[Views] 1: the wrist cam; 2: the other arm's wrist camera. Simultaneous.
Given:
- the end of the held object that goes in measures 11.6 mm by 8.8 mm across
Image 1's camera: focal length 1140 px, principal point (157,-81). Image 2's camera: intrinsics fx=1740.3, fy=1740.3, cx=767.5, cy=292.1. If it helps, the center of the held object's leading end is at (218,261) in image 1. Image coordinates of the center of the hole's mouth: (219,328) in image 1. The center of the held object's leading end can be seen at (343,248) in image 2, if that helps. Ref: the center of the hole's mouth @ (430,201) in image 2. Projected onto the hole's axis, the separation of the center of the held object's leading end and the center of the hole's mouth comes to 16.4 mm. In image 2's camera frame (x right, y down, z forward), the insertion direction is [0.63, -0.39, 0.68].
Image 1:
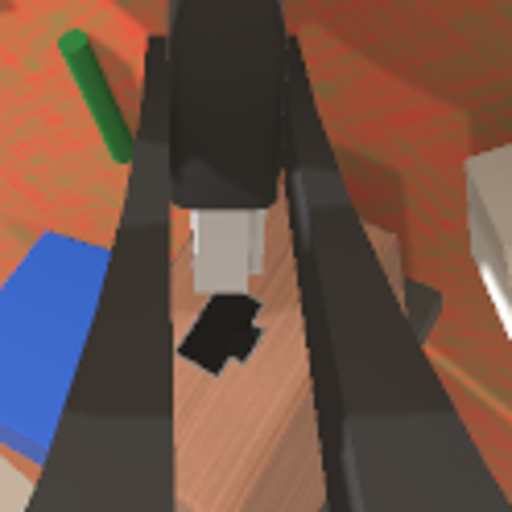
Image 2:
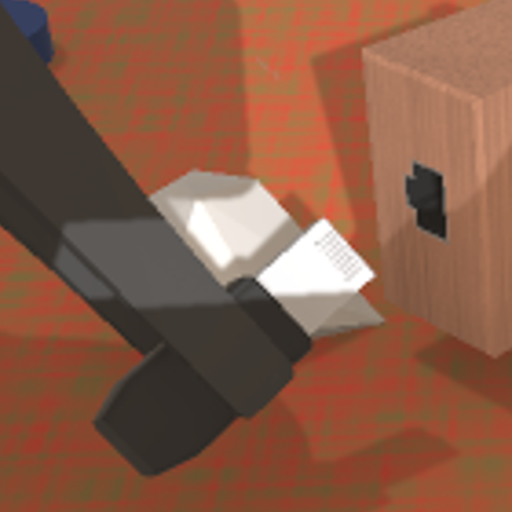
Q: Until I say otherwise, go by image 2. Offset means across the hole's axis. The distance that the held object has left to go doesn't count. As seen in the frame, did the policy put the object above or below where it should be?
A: Below

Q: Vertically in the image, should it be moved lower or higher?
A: Higher

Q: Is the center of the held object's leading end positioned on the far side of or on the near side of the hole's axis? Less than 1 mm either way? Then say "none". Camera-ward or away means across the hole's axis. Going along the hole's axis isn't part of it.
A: Far side

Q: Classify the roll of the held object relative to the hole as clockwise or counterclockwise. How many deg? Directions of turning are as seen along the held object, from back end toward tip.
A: Counterclockwise, 36 deg

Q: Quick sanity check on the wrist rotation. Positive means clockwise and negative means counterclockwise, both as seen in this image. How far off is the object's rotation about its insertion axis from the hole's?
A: -36°

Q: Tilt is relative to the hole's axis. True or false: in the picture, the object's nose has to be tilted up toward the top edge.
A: False

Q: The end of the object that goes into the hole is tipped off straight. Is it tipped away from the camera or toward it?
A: toward

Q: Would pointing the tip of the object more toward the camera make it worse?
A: Yes
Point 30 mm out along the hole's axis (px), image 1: (178,216)
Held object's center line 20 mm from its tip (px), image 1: (222,140)
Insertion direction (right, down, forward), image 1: [0.21, 0.70, 0.68]
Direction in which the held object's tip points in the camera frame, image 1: [0.00, 0.89, 0.46]
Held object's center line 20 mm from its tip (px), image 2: (248,335)
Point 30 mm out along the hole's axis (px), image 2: (277,272)
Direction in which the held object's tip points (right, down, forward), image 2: [0.60, -0.66, 0.45]
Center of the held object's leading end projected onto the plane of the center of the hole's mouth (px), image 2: (424,210)
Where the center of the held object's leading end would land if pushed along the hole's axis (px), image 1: (238,319)

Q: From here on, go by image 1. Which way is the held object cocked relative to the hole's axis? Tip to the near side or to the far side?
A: Near side

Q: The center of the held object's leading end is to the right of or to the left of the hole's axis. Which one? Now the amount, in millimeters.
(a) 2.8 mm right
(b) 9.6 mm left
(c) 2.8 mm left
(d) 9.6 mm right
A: a

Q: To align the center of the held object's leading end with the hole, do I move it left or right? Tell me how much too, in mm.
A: Left, 2.8 mm
